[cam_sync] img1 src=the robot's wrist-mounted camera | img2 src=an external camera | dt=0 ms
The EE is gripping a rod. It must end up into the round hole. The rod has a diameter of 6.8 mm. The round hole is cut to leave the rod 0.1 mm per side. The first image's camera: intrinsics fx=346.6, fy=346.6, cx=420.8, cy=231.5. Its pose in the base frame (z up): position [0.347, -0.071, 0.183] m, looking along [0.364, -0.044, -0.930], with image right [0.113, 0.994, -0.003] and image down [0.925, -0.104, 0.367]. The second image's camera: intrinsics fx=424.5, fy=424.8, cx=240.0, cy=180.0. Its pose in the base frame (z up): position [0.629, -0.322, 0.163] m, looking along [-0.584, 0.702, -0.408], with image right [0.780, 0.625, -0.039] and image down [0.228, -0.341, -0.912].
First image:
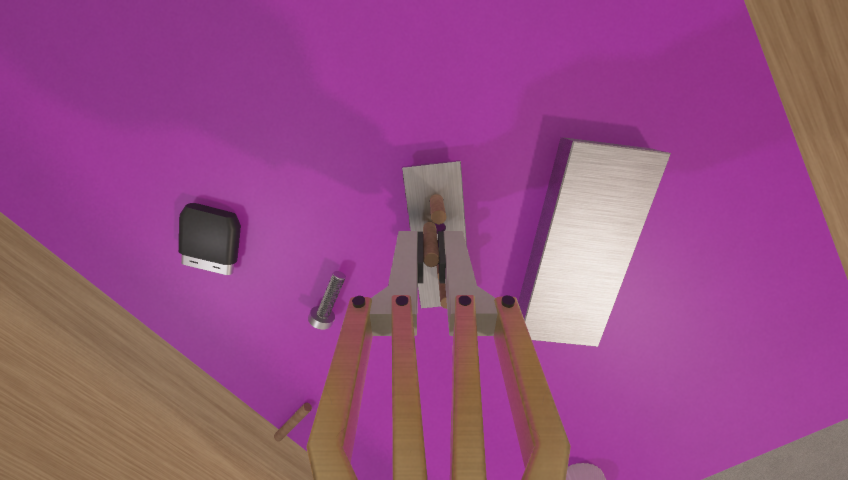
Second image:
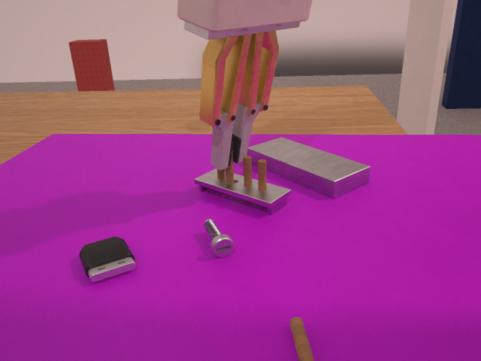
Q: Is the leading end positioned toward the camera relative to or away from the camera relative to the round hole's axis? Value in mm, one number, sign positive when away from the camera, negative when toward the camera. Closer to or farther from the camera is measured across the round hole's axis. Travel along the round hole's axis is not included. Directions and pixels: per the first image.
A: -1
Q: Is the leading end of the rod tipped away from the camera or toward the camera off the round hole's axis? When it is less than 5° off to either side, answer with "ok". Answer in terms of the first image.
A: ok
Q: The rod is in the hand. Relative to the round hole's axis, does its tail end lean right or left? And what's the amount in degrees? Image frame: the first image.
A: 0°
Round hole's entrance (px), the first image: (439, 228)
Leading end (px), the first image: (429, 227)
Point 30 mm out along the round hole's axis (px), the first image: (442, 252)
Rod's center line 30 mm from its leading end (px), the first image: (430, 251)
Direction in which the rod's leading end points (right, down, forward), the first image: [0.00, -0.37, 0.93]
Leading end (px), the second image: (230, 183)
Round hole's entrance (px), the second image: (234, 181)
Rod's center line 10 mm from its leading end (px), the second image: (229, 172)
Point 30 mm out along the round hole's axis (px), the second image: (232, 148)
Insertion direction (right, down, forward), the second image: [0.04, 0.91, 0.41]
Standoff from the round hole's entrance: 0 mm
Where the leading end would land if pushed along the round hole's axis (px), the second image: (230, 183)
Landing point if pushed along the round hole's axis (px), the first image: (429, 227)
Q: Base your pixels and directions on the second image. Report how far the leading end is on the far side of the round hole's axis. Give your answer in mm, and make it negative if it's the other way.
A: -3
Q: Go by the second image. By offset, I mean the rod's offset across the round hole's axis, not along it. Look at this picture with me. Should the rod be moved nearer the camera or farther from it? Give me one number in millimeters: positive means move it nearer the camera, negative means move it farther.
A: -3 mm
